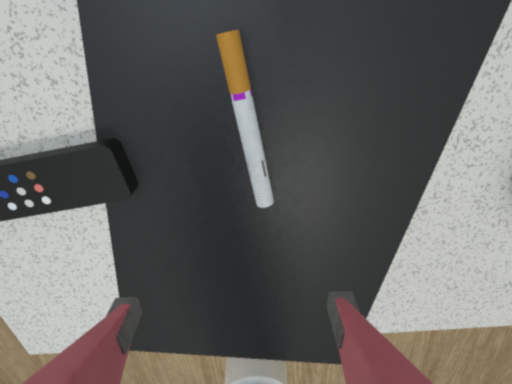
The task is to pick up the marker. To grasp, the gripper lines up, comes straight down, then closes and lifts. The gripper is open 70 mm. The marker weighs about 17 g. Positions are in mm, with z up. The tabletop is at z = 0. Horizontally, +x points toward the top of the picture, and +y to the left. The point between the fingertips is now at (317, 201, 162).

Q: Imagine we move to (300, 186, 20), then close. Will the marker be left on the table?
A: Yes
